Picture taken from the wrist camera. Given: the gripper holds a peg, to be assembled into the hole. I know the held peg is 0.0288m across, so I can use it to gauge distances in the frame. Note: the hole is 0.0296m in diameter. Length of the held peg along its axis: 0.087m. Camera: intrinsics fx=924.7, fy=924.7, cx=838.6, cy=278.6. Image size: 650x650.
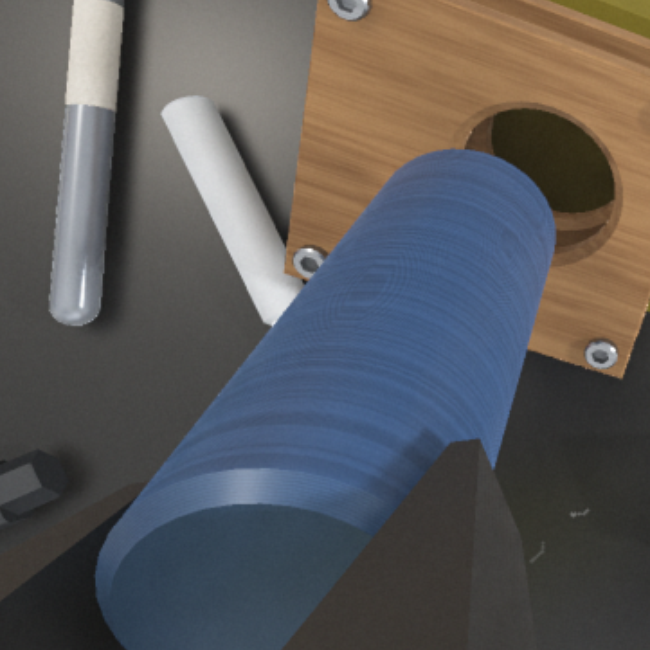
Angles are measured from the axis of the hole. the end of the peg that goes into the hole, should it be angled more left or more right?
right

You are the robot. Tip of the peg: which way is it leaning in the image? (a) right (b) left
b

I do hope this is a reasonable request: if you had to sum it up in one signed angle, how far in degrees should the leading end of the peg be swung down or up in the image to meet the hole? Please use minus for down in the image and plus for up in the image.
+2°

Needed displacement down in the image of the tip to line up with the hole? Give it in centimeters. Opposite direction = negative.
0.01

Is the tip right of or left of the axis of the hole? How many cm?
0.60 cm left

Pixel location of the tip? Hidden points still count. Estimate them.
(469, 226)

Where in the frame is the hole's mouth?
(533, 188)

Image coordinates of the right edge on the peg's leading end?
(544, 221)

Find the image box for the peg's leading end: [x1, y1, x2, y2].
[391, 157, 544, 290]

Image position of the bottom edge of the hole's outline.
(545, 258)

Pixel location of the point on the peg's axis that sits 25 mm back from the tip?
(436, 292)

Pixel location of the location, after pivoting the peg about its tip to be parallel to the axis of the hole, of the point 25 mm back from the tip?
(409, 297)

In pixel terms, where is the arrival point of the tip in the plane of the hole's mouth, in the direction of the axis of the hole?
(501, 187)
